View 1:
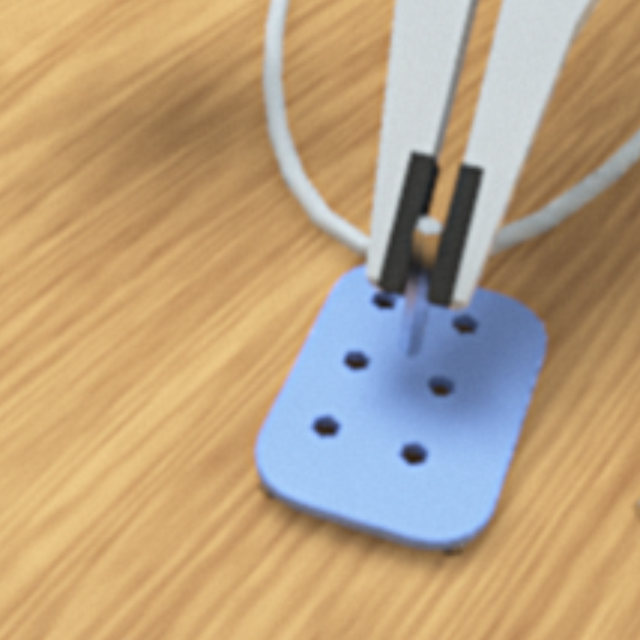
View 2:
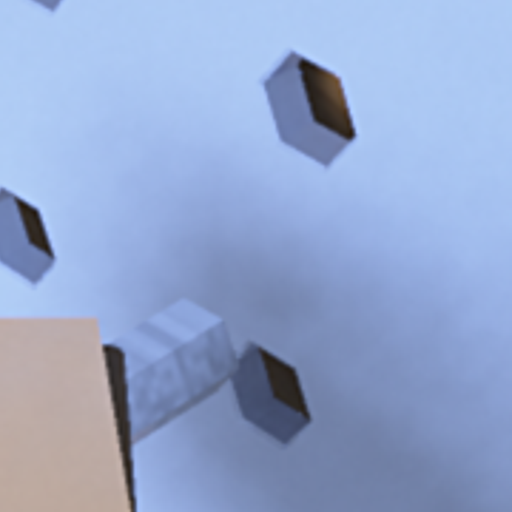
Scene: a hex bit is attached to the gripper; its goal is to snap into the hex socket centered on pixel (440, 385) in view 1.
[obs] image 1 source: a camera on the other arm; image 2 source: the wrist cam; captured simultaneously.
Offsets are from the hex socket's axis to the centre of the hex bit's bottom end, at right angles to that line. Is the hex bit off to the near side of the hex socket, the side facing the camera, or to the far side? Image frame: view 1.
far

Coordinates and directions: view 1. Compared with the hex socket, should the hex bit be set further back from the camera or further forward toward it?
Further forward

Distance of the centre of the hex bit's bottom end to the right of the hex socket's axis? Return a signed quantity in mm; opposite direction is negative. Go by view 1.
-8

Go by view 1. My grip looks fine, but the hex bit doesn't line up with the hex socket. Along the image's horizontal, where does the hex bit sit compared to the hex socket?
To the left of it.

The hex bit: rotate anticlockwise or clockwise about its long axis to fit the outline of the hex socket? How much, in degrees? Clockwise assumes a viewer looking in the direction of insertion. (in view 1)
3° clockwise
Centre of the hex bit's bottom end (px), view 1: (409,348)
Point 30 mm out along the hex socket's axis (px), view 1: (461,277)
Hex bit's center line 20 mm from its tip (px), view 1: (421,275)
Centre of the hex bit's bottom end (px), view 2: (204,342)
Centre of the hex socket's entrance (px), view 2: (266,395)
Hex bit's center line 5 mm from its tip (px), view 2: (136,385)
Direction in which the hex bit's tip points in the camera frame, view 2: [0.72, -0.46, 0.52]
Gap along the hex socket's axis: 7 mm
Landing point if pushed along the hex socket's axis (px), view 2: (294,286)
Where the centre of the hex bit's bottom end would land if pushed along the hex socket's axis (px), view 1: (405,371)
